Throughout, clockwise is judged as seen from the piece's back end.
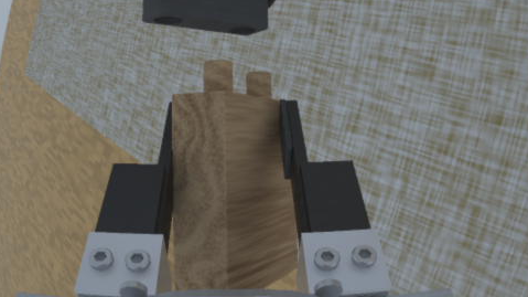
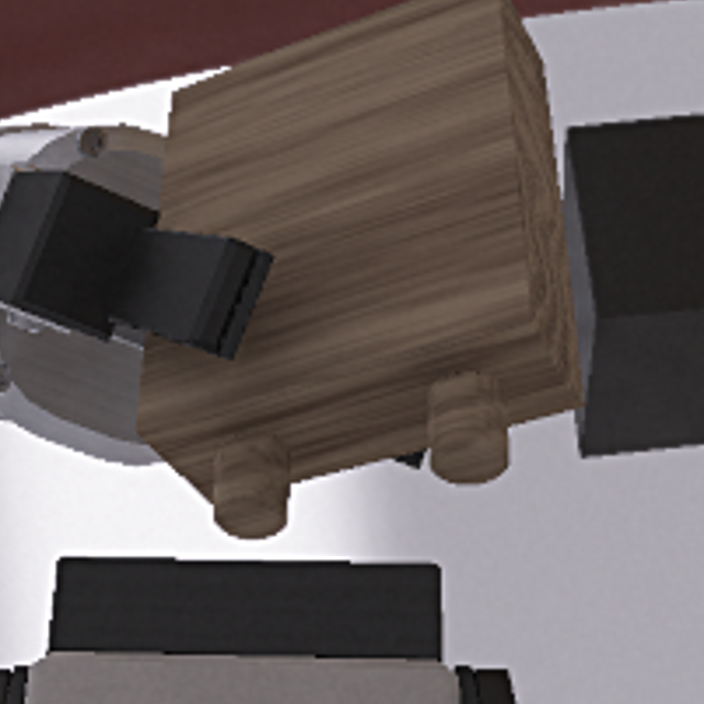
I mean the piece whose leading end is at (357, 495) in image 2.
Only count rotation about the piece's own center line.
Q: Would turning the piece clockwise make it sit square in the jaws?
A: yes
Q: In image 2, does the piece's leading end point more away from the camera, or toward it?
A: toward
